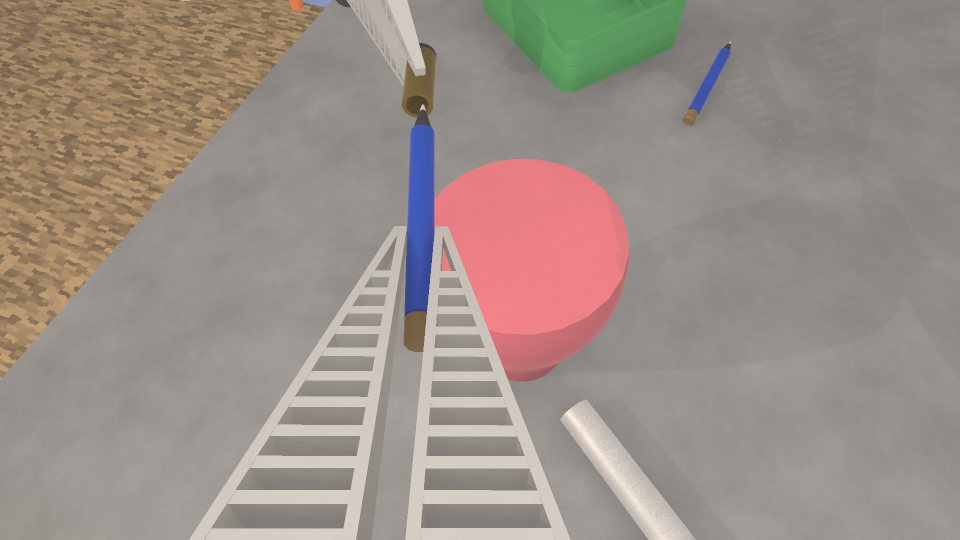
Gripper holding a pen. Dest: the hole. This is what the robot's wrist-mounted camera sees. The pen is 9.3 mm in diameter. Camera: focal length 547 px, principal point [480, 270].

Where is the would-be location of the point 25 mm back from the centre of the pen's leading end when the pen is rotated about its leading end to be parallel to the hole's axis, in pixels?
[419, 150]

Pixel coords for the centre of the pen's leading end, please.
[422, 105]

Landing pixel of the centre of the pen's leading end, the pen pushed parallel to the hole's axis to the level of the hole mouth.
[423, 96]

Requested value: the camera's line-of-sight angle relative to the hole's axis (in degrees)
39.9

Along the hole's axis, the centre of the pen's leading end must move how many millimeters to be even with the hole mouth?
5.4 mm

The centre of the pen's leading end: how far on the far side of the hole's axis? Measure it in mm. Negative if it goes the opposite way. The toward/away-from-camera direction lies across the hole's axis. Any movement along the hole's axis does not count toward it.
-4.8

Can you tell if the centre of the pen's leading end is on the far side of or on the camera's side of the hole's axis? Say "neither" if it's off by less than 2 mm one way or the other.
Camera's side

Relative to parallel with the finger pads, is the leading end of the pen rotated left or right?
Left

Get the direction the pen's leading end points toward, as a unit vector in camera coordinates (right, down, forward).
[-0.04, -0.85, 0.52]

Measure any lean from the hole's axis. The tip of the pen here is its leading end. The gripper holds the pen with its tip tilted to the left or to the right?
The tip is tilted to the left.

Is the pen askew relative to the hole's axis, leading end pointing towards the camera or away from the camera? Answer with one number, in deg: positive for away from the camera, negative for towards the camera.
-2.0

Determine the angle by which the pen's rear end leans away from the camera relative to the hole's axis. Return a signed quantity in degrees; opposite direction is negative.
+2.0

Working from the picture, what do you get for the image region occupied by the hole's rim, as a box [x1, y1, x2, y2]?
[405, 95, 429, 114]

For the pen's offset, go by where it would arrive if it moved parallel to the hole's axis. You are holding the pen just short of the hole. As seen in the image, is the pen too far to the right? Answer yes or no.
Yes

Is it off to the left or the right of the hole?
right

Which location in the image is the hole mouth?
[417, 105]

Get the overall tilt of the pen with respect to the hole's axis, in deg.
3.3
